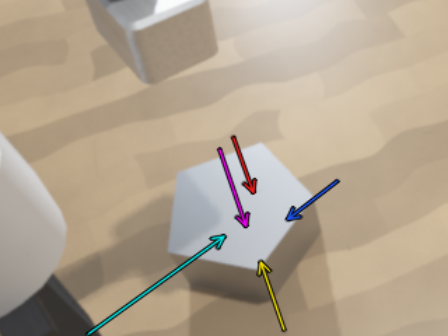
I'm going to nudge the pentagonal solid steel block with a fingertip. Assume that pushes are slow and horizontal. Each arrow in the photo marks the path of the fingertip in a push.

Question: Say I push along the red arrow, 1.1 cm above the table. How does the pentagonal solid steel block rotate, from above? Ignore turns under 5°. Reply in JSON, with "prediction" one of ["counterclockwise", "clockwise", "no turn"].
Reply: {"prediction": "clockwise"}
